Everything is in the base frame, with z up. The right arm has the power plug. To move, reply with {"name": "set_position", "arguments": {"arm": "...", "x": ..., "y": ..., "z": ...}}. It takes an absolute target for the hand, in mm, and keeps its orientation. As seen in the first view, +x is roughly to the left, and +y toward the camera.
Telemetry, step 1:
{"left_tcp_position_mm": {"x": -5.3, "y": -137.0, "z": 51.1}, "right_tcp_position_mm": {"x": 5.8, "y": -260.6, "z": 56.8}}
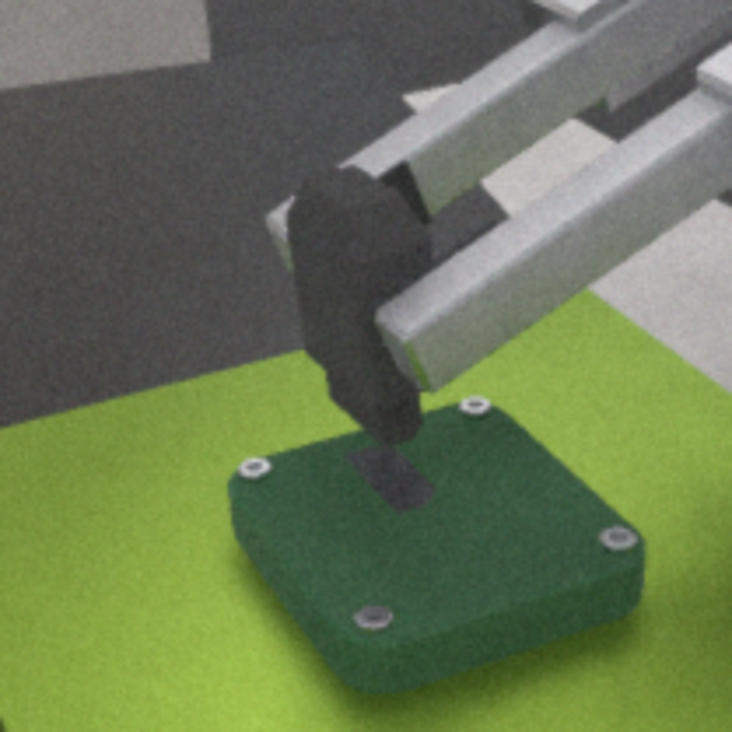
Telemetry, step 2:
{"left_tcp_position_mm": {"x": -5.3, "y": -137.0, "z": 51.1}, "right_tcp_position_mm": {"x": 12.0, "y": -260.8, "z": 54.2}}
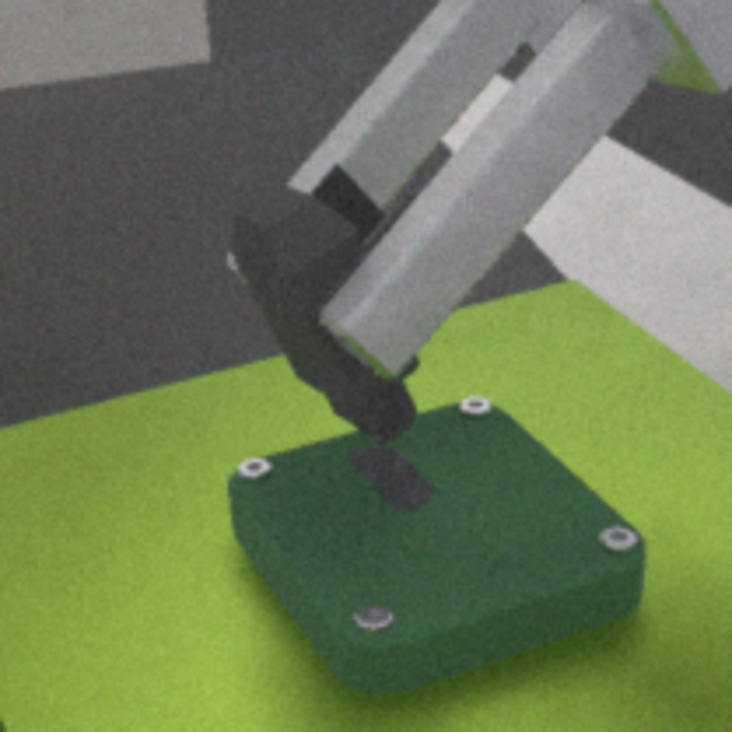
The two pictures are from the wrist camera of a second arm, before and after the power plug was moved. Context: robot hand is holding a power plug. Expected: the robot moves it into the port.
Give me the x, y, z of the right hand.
{"x": 12.0, "y": -260.8, "z": 54.2}
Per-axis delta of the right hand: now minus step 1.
{"x": 6.2, "y": -0.2, "z": -2.6}
